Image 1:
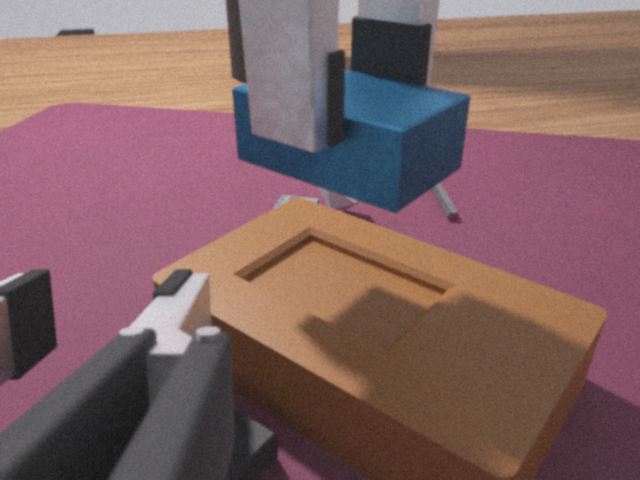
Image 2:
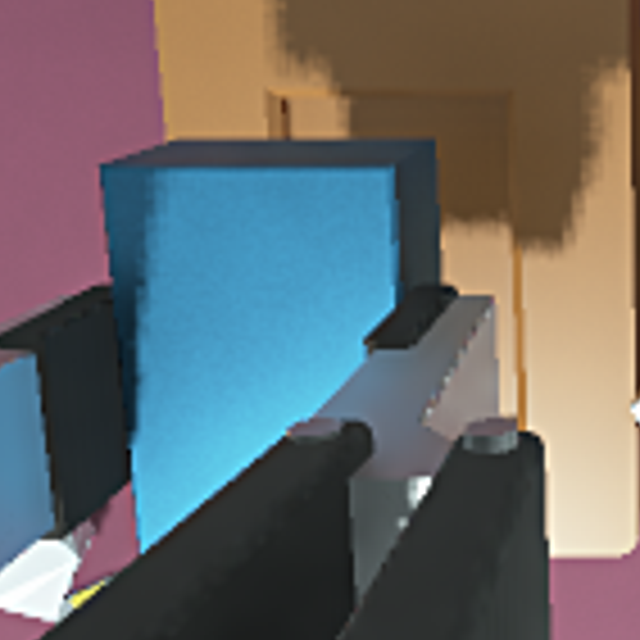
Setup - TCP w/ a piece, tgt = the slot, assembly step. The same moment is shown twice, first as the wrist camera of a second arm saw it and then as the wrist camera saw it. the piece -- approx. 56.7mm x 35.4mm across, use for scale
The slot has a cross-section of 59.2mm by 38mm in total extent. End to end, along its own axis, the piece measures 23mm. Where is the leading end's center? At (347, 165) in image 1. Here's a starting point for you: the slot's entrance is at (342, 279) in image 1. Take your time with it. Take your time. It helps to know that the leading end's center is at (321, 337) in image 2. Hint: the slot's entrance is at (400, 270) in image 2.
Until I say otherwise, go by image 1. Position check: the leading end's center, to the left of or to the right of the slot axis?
right

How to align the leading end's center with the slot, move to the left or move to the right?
left

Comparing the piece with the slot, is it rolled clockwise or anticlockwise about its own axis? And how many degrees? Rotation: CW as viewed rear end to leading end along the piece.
0 deg

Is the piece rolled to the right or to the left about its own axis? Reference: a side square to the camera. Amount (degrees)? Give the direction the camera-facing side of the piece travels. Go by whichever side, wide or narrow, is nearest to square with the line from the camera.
36 deg left

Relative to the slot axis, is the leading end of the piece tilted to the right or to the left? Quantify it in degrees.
0 deg

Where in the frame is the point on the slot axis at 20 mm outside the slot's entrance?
(343, 228)

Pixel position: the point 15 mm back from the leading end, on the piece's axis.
(348, 116)

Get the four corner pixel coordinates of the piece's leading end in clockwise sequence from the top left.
(240, 160), (311, 129), (457, 170), (395, 213)

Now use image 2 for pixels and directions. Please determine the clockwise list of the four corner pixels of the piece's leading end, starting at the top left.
(182, 143), (432, 143), (451, 521), (216, 521)

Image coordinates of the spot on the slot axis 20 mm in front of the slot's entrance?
(366, 301)

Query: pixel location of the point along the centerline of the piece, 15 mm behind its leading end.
(283, 371)

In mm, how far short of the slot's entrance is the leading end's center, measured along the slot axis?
42 mm

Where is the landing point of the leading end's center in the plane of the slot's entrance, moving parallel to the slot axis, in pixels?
(399, 266)

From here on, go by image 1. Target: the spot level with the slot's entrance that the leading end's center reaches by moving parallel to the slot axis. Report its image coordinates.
(344, 280)
